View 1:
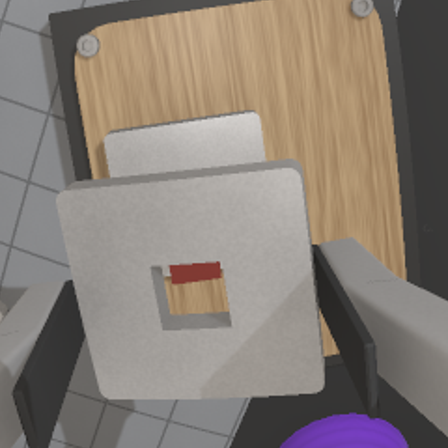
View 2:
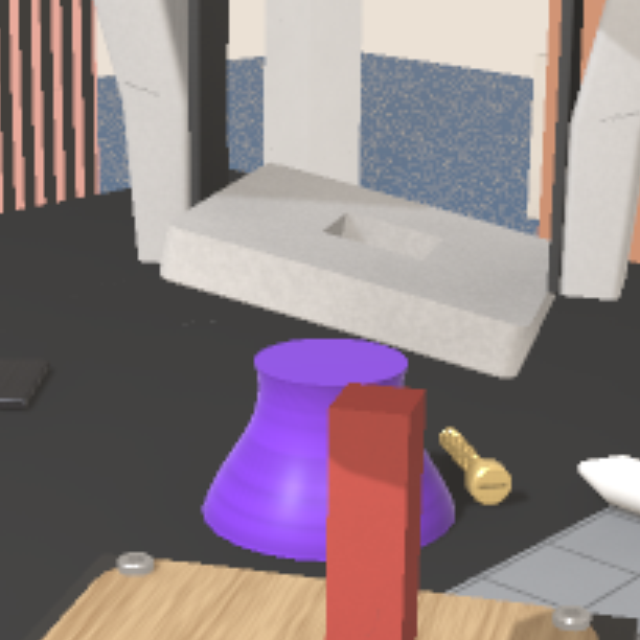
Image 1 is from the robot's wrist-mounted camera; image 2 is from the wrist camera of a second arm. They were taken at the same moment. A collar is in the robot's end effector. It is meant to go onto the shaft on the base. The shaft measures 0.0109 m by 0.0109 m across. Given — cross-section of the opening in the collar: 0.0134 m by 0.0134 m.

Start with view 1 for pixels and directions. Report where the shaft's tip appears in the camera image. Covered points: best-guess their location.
(193, 258)
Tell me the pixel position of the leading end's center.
(198, 282)
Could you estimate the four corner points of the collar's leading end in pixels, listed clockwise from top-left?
(67, 181), (301, 156), (326, 374), (111, 382)
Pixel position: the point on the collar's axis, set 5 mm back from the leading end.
(193, 293)
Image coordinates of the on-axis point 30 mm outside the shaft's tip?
(194, 315)
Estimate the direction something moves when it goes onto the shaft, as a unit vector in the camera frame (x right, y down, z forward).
[-0.03, -0.12, 0.99]
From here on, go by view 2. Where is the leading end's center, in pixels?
(372, 283)
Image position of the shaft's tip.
(378, 398)
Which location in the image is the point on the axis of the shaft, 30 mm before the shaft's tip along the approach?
(383, 180)
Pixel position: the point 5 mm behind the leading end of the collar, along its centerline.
(381, 248)
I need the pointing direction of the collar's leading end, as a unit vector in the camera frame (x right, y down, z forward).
[-0.22, 0.88, 0.42]
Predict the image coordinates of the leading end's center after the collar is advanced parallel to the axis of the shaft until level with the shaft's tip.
(369, 399)
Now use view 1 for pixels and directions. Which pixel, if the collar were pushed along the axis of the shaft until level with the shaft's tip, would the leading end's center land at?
(197, 255)
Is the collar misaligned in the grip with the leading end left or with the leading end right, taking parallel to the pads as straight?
Right
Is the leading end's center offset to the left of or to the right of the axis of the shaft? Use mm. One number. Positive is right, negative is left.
0.9
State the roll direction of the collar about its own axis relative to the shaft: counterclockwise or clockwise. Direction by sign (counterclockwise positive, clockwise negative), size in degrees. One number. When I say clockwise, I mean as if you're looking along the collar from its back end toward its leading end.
0
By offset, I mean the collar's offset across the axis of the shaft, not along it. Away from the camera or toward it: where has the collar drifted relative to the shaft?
Toward it
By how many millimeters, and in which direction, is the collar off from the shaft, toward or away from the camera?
0.8 mm toward the camera
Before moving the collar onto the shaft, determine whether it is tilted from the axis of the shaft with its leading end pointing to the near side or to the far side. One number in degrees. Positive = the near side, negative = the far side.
3
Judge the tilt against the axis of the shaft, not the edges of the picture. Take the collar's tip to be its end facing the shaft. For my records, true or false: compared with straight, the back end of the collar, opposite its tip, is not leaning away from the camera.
False
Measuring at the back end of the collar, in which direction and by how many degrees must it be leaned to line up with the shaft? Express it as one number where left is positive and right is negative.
-11°
